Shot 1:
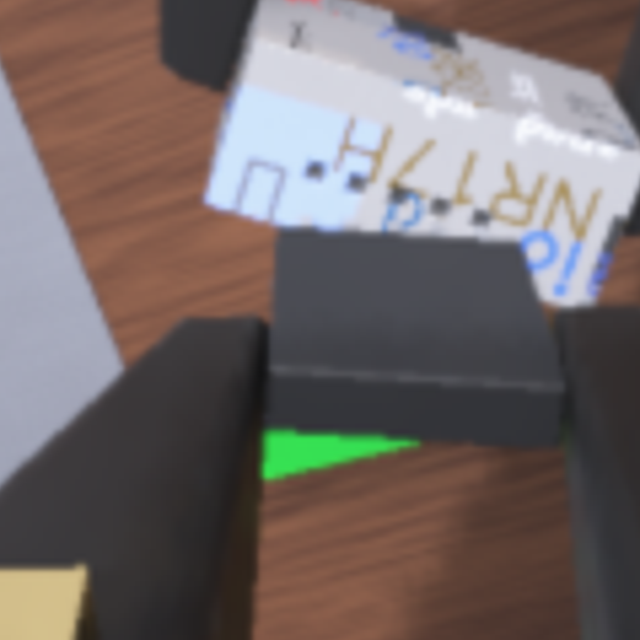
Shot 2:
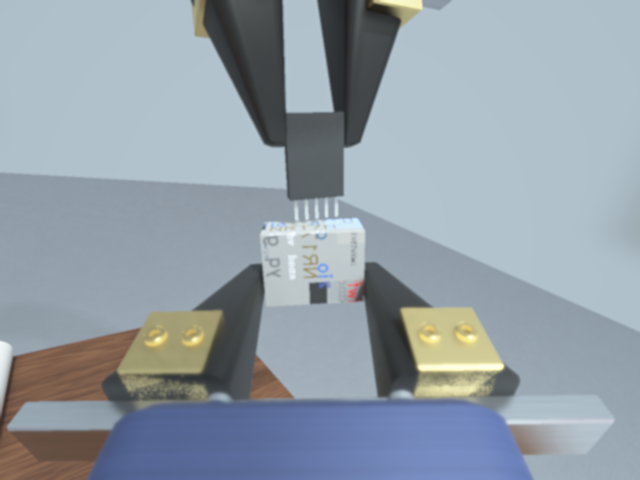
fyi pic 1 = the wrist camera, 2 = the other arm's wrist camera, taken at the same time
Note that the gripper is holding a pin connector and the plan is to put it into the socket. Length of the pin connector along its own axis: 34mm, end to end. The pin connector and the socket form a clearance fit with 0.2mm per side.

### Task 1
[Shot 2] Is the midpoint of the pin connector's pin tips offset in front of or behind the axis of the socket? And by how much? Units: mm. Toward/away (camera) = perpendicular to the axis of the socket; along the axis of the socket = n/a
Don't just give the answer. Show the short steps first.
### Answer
Shot 2: tip at (316, 218), socket at (317, 224)
Shot 1: tip at (392, 227), socket at (399, 197)
Let g be the gap along the axis, d the offset away from shot 2's camera, and s the offset to the right in shot 2
s ≈ -0.1 mm
In shot 2 it looks 2.2 mm out along the axis: 0.96 g + 0.29 d = 2.2
In shot 1 it looks 2.3 mm out along the axis: 0.32 g + 0.83 d - 0.45 s = 2.3
Solving: g = 1.7 mm, d = 2.1 mm
So: behind, 2.1 mm
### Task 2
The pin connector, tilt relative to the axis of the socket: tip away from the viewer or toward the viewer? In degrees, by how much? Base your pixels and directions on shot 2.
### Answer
0 degrees
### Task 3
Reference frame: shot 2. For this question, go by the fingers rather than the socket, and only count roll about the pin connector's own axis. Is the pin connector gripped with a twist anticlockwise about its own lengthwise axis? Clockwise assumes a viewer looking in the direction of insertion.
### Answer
no
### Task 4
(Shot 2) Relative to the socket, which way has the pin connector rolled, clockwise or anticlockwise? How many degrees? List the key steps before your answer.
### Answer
Across its tip, its midline runs from (294, 220) to (337, 215)
Matched to the socket, that would run from (294, 218) to (338, 217)
So it's rolled about 13° anticlockwise
So: anticlockwise, 13 degrees
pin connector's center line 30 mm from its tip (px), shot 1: (413, 385)
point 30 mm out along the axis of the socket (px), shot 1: (420, 346)
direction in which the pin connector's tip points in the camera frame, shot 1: [-0.04, -0.33, 0.94]
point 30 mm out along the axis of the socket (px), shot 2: (314, 130)
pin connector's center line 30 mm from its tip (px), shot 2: (313, 125)
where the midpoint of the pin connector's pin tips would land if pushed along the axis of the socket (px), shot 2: (316, 222)
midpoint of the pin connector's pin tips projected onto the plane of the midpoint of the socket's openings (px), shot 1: (392, 220)
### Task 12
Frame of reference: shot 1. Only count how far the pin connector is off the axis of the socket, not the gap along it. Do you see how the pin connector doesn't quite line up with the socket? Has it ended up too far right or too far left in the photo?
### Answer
It's ended up too far left.
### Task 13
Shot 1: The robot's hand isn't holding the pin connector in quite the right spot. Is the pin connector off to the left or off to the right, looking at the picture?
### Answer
It's off to the left.
